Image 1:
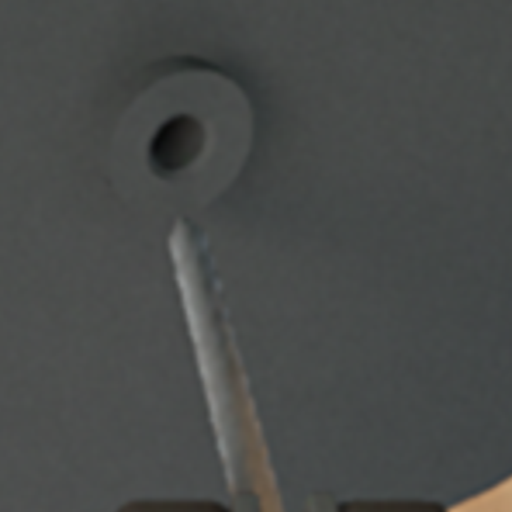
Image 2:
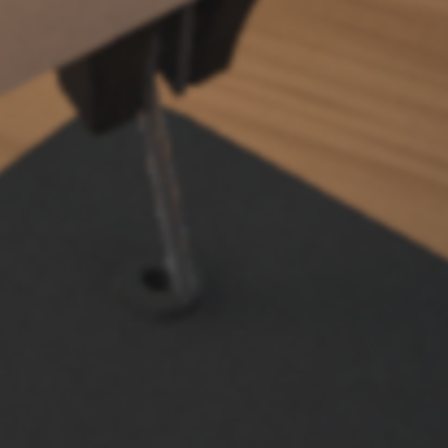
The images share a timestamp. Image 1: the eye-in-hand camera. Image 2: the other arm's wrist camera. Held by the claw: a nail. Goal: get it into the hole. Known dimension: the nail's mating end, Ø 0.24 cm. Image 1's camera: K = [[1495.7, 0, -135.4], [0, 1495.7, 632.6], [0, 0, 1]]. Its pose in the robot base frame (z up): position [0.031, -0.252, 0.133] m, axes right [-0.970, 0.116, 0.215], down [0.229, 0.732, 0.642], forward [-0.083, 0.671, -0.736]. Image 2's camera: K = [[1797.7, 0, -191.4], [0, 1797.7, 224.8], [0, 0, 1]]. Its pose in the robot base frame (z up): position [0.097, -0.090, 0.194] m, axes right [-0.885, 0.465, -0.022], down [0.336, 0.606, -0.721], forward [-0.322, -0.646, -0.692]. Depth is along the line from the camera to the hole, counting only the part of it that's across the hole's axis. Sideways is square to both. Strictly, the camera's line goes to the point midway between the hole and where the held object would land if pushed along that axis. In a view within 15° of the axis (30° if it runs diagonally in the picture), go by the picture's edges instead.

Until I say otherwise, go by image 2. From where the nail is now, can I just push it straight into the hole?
Not yet. Tilt the nail's rear end 12° right and 8° away from the camera, pivoting on its tip. Shift the nail 4 mm left and 4 mm away from the camera. Then guide it straight in.

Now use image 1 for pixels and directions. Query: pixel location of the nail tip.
[181, 217]

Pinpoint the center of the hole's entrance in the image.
[181, 146]

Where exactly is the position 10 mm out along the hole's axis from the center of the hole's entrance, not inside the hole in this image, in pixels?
[238, 208]

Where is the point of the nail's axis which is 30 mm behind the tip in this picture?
[243, 451]

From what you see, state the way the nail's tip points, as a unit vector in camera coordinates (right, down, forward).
[0.05, -0.65, 0.76]

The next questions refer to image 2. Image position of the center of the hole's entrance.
[159, 276]

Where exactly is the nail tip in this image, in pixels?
[187, 303]

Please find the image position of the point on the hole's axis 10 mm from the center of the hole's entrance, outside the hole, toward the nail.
[169, 215]

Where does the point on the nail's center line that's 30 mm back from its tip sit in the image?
[154, 130]

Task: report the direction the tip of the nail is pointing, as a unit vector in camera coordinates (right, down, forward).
[0.27, 0.64, 0.72]

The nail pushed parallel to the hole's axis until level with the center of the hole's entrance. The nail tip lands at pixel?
[187, 304]

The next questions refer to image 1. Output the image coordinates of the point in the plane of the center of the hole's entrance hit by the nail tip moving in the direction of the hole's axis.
[180, 216]

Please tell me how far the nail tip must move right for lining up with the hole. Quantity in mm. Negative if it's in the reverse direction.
3

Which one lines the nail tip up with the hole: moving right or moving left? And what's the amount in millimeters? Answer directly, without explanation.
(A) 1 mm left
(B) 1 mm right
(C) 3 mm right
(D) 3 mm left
C
